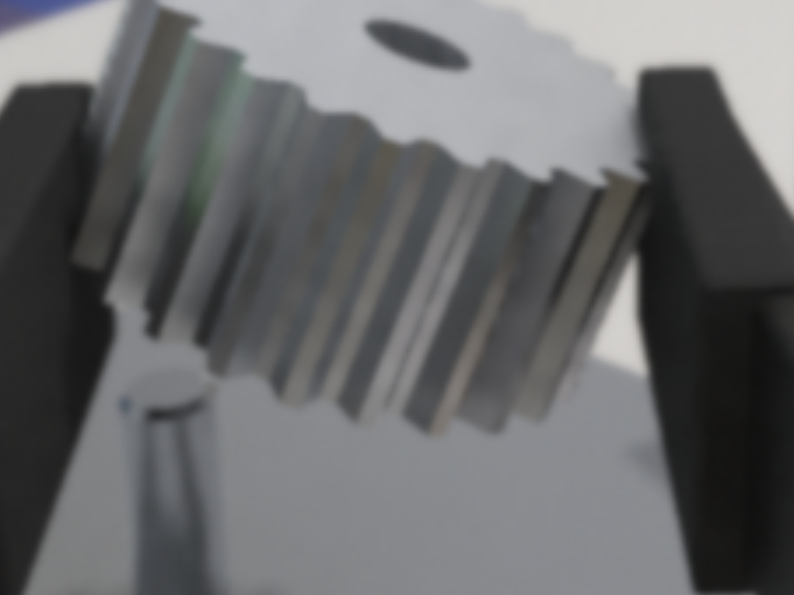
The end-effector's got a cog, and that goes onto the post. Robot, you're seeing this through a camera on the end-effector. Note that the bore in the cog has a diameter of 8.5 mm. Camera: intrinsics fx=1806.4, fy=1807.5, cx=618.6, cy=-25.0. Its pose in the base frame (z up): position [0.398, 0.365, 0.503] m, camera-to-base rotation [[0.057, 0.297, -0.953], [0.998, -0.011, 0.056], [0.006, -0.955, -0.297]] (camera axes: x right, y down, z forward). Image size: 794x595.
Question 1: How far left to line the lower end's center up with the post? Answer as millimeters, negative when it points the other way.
13.0

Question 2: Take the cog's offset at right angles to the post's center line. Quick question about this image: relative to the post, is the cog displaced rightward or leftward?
It's displaced rightward.

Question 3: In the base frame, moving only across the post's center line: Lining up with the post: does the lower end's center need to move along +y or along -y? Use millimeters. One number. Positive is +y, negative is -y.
-14.9

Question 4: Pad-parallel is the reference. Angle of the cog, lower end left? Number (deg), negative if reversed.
22

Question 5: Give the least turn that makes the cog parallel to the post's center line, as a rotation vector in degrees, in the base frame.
[22, 2, 0]

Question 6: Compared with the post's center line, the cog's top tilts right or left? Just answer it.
right

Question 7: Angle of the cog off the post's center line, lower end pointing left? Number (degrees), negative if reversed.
22

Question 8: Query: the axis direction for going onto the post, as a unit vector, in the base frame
[0.00, 0.00, -1.00]

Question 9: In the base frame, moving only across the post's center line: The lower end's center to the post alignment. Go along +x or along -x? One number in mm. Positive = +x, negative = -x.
-10.2

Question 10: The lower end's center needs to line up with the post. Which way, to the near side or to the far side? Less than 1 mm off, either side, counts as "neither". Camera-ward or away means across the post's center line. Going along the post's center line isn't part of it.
far side

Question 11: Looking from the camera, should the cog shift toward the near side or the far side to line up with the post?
Far side
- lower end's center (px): (327, 274)
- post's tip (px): (167, 387)
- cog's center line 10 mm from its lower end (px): (372, 159)
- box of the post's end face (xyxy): [126, 367, 207, 407]
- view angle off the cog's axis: 65 degrees
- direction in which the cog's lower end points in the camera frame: [-0.37, 0.90, 0.22]
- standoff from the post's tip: 15.2 mm
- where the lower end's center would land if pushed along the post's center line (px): (335, 449)
